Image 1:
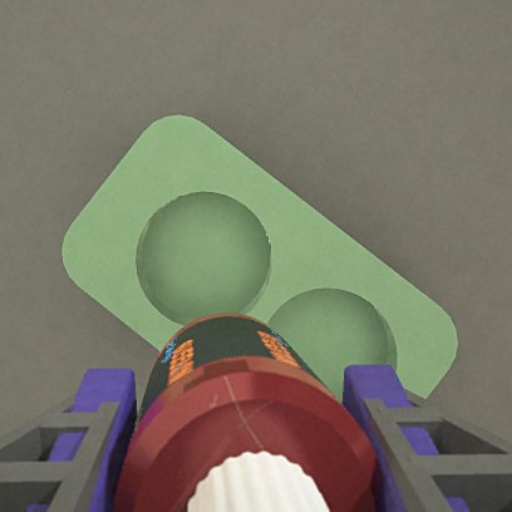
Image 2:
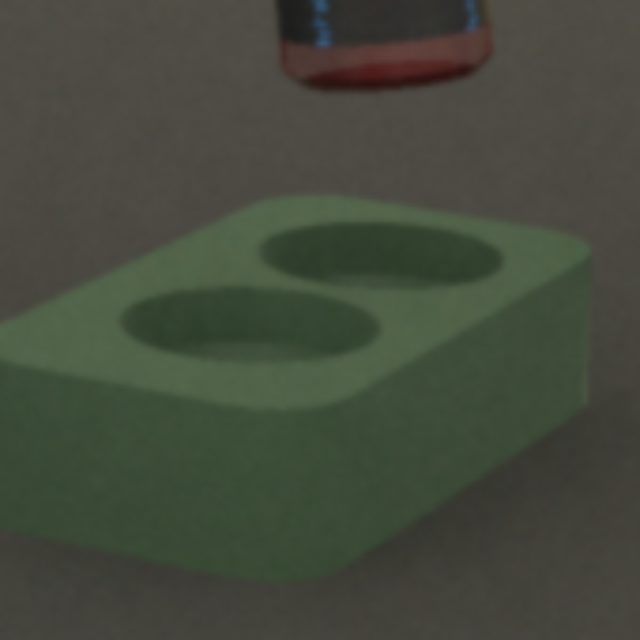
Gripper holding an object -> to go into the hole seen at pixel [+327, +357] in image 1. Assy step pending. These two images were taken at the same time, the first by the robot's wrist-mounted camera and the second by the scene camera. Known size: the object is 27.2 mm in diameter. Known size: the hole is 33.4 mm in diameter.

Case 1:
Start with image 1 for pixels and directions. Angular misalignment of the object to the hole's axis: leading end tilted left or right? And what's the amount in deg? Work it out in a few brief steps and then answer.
Leading end at (225, 389)
30 mm back along its center line: (243, 470)
If it were straight, that would be at (218, 497)
The difference has a component of 30.3 px right
At about 8.56 px/mm, that's 30.3 / 8.56 = 3.5 mm
Its tail end leans asin(3.5 / 30) = 7° that way, so its leading end points left
=> left, 7°
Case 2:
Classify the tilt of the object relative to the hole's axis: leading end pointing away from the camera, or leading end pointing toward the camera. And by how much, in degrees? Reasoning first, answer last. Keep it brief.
Leading end at (225, 389)
30 mm back along its center line: (243, 470)
If it were straight, that would be at (218, 497)
The difference has a component of 19.0 px toward the camera
At about 8.76 px/mm, that's 19.0 / 8.76 = 2.2 mm
Its tail end leans asin(2.2 / 30) = 4° that way, so its leading end points away from the camera
=> away, 4°
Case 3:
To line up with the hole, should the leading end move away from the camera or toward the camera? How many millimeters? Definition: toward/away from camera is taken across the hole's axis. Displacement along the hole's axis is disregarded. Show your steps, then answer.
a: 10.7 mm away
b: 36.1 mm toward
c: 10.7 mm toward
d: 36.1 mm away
Image 1: leading end at (225, 389), hole at (327, 357)
Image 2: leading end at (388, 76), hole at (381, 255)
Let g be the gap along the axis, d the offset away from image 1's camera, and s the offset to the right in image 1
s ≈ -22.0 mm
In image 1 it looks -3.2 mm out along the axis: 0.37 g + 0.9 d + 0.22 s = -3.2
In image 2 it looks 22.7 mm out along the axis: 0.96 g + 0.12 d + 0.24 s = 22.7
Solving: g = 30.5 mm, d = -10.7 mm
=> a
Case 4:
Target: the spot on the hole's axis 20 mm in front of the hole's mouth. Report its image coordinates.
(346, 393)
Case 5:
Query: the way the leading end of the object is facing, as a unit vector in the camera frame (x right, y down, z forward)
[-0.08, 0.13, 0.99]
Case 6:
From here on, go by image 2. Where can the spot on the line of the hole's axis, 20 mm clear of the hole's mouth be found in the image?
(385, 109)
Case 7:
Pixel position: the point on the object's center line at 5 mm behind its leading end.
(385, 37)
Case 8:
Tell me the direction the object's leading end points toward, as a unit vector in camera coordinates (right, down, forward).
[0.09, 1.00, 0.04]
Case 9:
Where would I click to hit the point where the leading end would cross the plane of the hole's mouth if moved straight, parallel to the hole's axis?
(381, 306)
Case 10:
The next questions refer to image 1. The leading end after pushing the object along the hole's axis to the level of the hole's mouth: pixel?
(229, 336)
